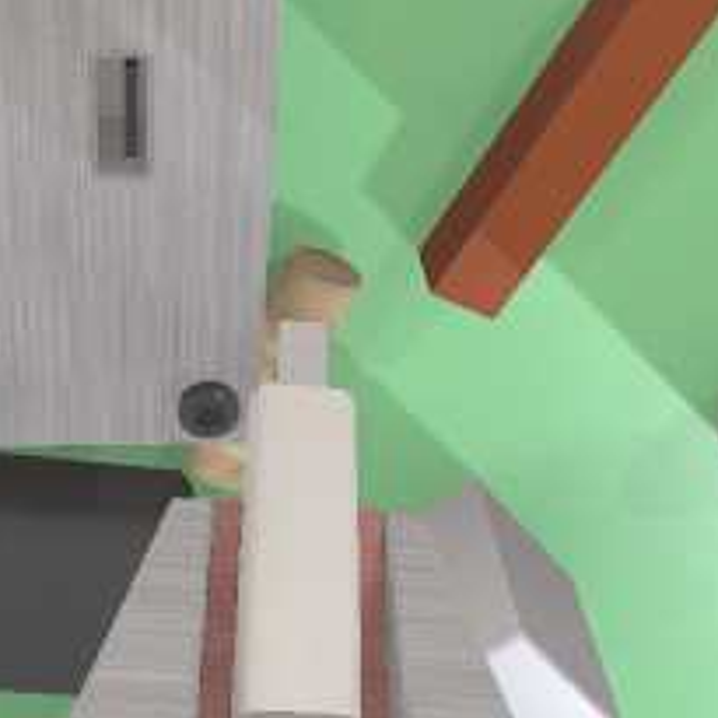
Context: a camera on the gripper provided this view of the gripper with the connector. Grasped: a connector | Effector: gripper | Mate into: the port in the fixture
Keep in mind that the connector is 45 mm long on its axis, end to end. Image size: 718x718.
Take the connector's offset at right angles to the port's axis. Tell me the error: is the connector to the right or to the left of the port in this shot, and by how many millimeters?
To the right, 14 millimeters

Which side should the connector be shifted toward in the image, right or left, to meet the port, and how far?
Left, 14 mm

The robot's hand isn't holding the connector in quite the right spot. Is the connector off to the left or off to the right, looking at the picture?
It's off to the right.

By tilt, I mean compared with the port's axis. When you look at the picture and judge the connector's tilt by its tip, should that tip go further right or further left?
The tip should go further left.

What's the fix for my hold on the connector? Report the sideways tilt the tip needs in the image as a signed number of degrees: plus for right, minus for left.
-7°

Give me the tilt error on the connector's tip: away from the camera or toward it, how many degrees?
Toward the camera, 4°

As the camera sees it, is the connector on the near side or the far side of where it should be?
the far side

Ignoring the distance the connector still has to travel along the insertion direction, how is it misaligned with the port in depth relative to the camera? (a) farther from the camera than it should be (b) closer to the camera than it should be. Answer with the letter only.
a

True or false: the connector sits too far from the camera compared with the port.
True
